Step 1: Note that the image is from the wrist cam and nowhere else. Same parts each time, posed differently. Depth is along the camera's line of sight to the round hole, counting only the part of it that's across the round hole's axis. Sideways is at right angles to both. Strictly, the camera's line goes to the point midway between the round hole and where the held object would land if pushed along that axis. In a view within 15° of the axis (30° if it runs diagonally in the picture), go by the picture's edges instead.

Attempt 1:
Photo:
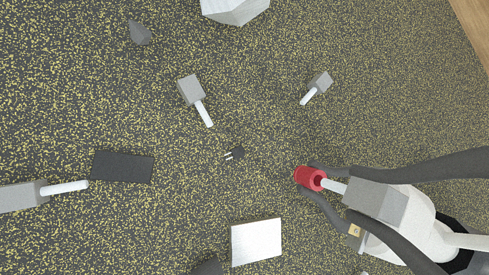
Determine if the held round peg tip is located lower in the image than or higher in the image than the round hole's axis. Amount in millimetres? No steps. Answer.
0.0 mm

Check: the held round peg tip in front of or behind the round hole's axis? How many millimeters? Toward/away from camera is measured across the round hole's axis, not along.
0.0 mm

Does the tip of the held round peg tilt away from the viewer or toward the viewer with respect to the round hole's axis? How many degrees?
0°

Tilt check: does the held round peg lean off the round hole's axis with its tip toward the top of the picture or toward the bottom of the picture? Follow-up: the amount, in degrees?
0°

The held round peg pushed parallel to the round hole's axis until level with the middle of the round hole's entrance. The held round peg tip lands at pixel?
[318, 180]

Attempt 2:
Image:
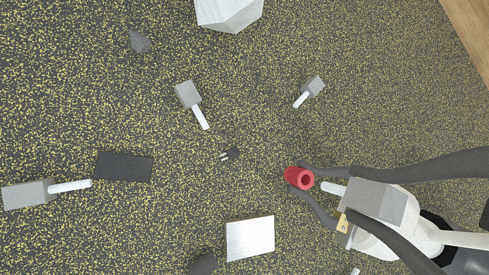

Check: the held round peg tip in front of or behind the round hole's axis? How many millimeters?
Behind, 2.5 mm

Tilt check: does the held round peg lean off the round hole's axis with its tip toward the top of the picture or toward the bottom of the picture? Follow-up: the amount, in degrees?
Down, 4°

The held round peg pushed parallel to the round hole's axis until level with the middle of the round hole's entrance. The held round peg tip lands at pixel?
[308, 180]

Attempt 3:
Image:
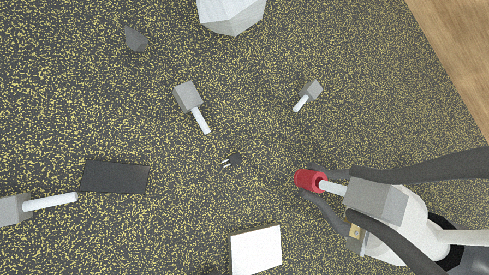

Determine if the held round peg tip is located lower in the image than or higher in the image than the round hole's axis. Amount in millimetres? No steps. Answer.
Lower, 1.2 mm

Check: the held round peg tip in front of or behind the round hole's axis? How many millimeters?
In front, 4.2 mm

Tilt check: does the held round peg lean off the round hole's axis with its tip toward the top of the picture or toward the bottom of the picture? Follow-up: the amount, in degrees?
Up, 2°

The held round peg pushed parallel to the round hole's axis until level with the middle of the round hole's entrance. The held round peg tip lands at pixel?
[315, 183]

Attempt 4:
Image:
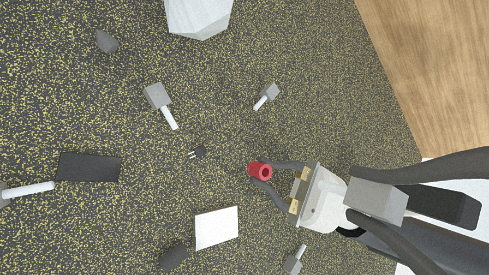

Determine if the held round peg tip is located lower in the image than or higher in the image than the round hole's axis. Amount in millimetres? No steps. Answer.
Higher, 4.1 mm

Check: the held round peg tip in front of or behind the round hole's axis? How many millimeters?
Behind, 2.8 mm

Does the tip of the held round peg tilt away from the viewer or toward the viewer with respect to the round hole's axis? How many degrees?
Away, 8°

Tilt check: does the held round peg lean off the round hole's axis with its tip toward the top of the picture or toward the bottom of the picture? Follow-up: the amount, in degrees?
0°

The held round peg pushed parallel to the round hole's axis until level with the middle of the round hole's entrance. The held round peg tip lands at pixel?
[268, 169]

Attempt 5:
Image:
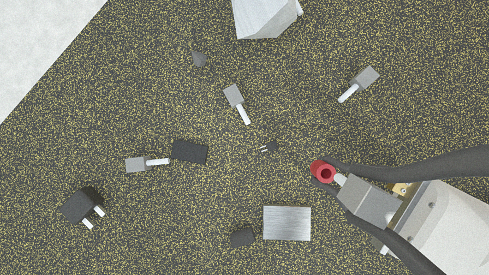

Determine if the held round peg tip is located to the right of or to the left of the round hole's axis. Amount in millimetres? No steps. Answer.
Right, 1.3 mm

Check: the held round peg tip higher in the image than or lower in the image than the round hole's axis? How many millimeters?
Higher, 2.9 mm

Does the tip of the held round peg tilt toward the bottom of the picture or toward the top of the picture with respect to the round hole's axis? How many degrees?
Up, 2°

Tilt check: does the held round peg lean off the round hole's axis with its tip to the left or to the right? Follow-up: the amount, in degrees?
0°

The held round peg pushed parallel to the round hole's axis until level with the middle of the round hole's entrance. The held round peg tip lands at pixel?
[327, 170]

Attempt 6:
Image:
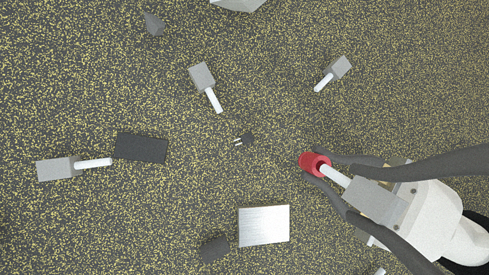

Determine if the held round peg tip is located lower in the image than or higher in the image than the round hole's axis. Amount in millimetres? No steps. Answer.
Lower, 0.6 mm

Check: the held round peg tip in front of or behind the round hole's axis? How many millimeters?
In front, 1.7 mm

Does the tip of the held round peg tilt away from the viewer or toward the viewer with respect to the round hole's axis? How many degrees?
Toward, 18°

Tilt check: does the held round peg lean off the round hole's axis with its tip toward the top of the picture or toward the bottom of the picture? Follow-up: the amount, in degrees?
Up, 10°

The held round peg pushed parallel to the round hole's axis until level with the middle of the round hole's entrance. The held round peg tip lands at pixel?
[319, 166]
